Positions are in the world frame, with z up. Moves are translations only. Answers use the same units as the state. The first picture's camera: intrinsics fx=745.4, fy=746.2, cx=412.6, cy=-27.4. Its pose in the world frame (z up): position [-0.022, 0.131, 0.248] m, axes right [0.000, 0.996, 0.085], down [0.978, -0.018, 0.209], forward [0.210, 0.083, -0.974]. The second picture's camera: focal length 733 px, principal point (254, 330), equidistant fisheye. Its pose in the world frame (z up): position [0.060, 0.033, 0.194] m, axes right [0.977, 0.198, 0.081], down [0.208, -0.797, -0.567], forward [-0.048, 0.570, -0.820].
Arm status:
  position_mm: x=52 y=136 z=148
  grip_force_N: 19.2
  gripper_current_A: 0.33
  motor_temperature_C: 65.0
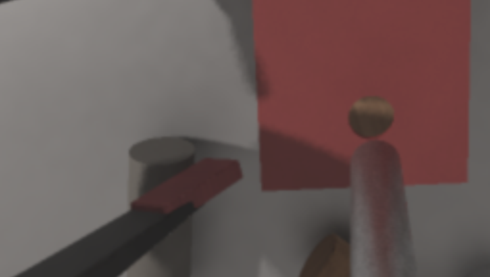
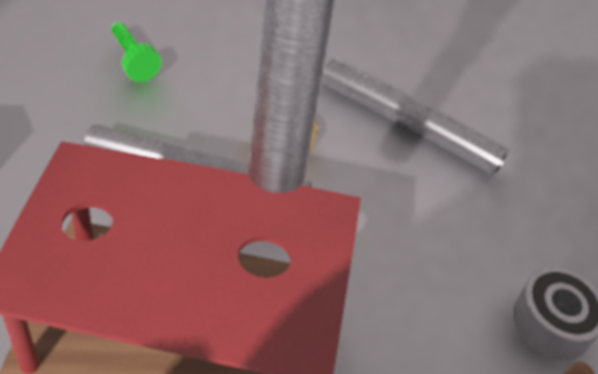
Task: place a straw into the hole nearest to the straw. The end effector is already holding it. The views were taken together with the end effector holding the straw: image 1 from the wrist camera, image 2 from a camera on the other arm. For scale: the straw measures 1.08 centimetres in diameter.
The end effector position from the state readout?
x=52 y=136 z=148
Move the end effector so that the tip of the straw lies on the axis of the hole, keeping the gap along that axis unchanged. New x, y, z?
x=52 y=136 z=148
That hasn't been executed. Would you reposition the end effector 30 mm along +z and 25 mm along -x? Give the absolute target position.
x=27 y=136 z=178
